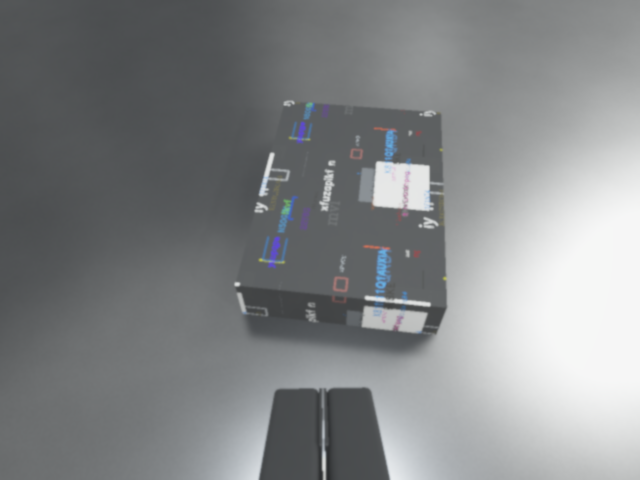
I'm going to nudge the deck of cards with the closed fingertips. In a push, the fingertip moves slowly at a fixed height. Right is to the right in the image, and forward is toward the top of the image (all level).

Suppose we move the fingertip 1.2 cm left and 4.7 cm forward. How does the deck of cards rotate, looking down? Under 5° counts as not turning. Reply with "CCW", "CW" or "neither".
CW

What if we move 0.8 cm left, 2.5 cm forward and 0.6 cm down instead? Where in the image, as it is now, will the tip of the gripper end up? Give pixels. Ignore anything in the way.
[297, 341]

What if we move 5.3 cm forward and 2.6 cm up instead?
[322, 195]
